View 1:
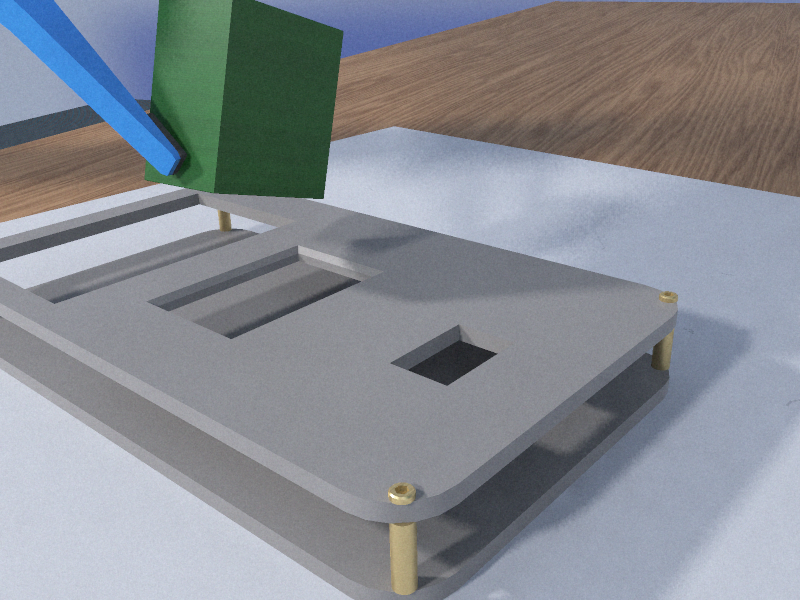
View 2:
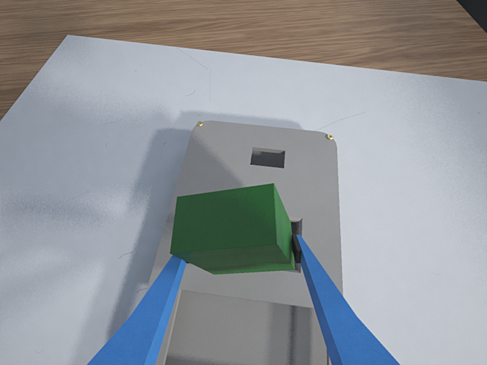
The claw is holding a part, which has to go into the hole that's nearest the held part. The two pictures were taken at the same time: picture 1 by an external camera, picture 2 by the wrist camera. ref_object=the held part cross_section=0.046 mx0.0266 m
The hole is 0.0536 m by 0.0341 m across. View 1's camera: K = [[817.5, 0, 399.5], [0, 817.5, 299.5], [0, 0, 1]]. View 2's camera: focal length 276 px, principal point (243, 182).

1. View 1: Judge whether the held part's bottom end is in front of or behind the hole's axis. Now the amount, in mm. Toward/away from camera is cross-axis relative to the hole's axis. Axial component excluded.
13.3 mm behind
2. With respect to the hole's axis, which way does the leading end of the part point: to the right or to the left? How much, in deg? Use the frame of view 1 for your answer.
12 degrees left
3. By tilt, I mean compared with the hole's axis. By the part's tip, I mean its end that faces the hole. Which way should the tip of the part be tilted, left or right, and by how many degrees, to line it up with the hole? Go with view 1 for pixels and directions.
Right, 12 degrees
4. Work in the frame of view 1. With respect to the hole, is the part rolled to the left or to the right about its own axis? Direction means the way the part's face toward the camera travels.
right
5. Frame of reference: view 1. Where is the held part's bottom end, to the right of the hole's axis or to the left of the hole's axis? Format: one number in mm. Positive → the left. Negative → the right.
5.9
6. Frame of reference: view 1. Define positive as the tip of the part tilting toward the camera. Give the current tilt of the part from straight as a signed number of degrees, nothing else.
12
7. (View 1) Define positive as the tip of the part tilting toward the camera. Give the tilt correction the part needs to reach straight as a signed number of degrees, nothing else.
-12
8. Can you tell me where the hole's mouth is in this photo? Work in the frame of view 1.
(269, 286)
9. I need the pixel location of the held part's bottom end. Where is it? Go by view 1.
(238, 190)
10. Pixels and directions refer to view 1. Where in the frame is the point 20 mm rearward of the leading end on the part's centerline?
(245, 120)
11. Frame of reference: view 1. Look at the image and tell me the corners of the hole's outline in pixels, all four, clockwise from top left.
(155, 301), (297, 247), (375, 271), (232, 334)
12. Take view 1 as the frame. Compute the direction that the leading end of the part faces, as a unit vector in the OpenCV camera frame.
[-0.13, 0.98, 0.17]
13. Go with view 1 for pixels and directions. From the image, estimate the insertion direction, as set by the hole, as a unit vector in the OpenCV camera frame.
[0.02, 0.91, 0.40]
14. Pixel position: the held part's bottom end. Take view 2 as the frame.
(252, 248)
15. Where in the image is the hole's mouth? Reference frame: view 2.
(259, 238)
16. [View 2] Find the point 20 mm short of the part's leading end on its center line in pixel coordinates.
(242, 238)
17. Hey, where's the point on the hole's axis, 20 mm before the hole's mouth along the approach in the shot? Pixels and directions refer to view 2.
(260, 229)
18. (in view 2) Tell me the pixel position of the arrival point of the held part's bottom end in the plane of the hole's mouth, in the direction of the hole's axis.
(251, 259)
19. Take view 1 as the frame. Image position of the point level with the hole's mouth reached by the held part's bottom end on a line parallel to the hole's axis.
(247, 271)
